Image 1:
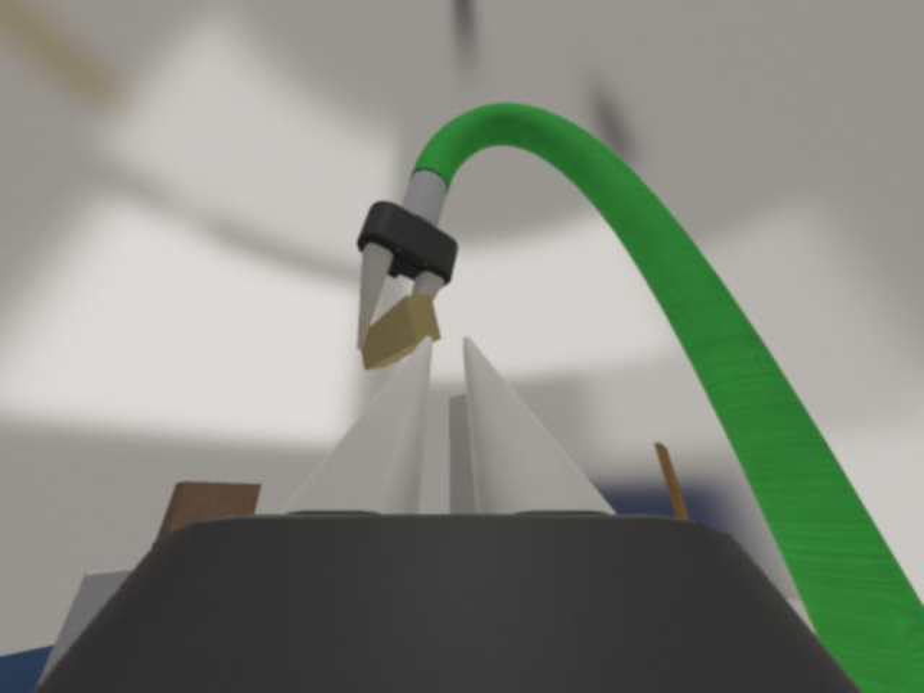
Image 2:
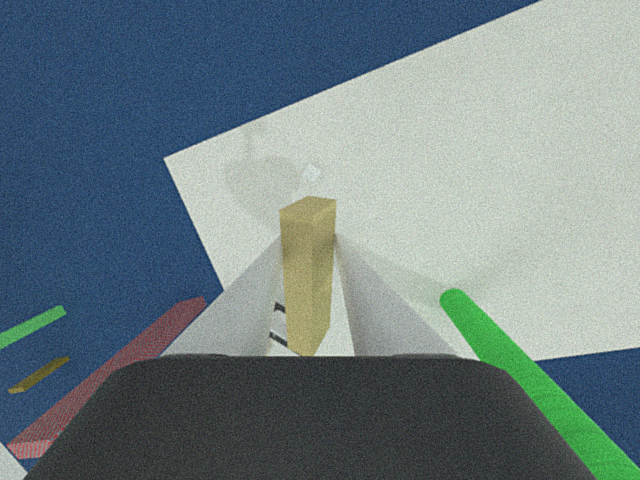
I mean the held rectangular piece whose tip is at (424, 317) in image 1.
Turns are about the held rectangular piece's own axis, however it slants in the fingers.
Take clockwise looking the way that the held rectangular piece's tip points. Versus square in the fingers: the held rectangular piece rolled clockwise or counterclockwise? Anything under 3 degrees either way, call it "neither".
clockwise
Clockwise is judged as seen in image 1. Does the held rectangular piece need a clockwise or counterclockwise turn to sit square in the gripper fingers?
clockwise
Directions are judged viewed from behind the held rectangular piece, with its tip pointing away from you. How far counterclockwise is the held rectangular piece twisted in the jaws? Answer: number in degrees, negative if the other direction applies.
-28
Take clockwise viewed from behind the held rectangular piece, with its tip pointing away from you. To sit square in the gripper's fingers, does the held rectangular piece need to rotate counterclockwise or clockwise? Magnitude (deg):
counterclockwise, 28 degrees
